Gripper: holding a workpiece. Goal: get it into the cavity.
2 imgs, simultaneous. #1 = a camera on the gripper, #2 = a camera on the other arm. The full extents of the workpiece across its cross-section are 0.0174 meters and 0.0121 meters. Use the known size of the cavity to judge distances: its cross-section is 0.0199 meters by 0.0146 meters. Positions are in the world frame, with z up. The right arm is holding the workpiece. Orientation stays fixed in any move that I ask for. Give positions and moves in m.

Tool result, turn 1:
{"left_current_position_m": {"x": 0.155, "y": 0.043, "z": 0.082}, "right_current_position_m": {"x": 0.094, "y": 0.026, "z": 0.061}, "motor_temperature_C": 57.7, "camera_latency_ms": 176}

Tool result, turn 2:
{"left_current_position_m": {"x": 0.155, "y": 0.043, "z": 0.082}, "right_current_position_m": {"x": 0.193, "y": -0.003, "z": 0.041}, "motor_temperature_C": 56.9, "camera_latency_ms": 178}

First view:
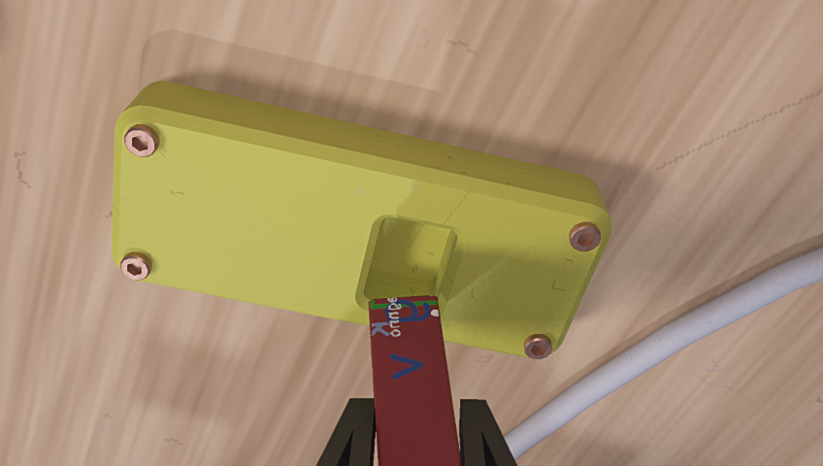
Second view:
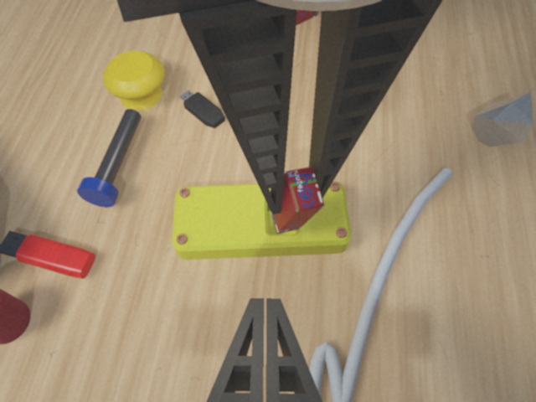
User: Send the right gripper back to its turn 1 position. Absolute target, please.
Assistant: {"x": 0.094, "y": 0.026, "z": 0.061}
